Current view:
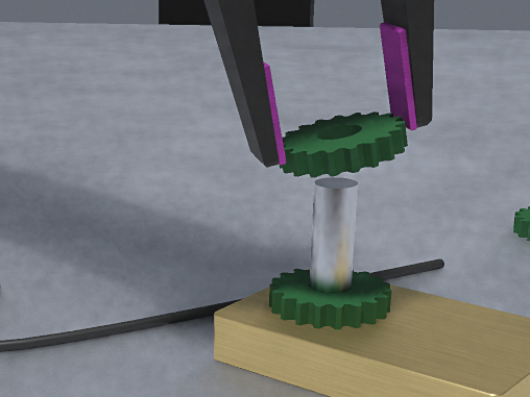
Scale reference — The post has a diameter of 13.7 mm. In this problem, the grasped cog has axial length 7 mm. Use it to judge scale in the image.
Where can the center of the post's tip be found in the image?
x=336, y=182
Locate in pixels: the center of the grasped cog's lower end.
x=342, y=155
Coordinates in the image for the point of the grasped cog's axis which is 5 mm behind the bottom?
x=340, y=139
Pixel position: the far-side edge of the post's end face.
x=336, y=177
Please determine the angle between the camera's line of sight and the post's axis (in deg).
75°
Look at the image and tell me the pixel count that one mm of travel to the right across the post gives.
3.2
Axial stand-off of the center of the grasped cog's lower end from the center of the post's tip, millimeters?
9 mm
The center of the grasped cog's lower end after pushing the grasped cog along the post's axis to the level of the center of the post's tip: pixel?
x=341, y=184
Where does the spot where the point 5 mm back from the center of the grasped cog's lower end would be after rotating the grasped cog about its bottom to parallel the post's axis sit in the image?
x=343, y=139
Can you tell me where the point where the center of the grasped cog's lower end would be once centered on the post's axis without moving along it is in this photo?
x=337, y=154
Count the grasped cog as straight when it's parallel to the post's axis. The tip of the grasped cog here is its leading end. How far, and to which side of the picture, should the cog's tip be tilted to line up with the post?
11° to the left
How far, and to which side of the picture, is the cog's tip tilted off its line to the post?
11° to the right
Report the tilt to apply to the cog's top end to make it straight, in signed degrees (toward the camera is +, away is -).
-4°
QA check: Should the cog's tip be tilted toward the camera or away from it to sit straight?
The tip should be tilted 4° toward the camera.
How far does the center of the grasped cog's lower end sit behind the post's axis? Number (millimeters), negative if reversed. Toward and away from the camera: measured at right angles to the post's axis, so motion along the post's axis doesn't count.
-1
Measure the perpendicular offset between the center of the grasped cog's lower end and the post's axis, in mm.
2 mm
